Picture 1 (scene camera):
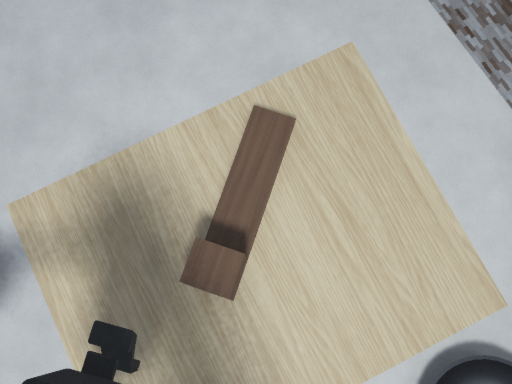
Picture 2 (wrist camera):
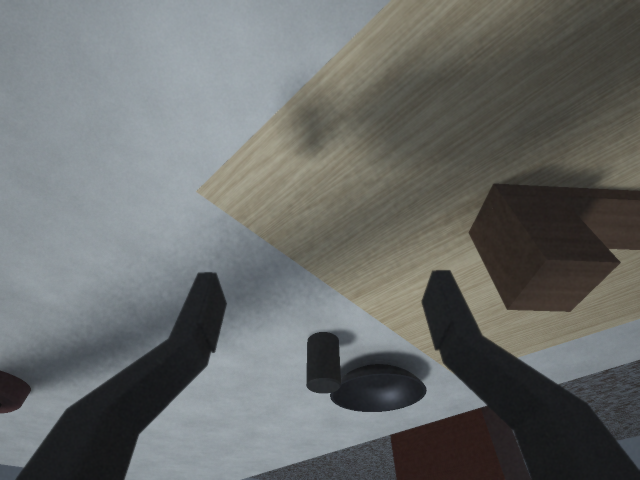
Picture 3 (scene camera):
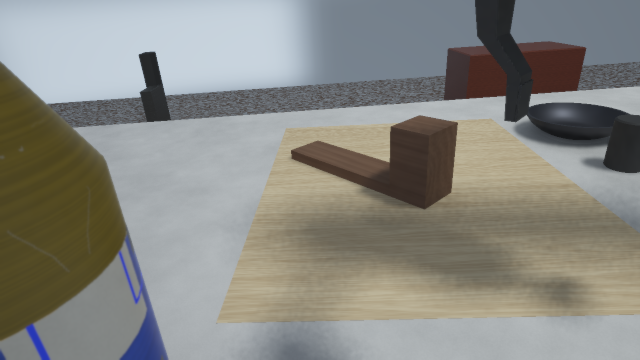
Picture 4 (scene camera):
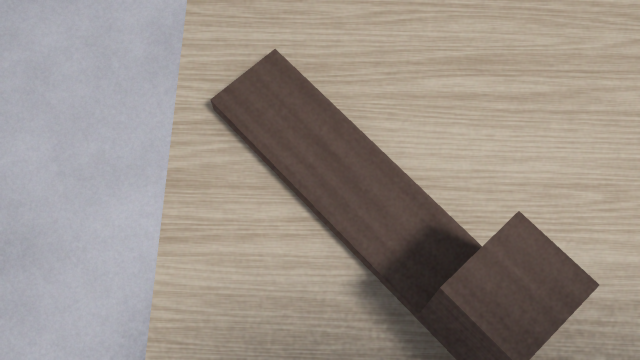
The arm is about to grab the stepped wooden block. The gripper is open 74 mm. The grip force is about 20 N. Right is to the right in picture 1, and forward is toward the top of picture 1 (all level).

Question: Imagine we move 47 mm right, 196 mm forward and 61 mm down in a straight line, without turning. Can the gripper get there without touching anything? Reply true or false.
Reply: true
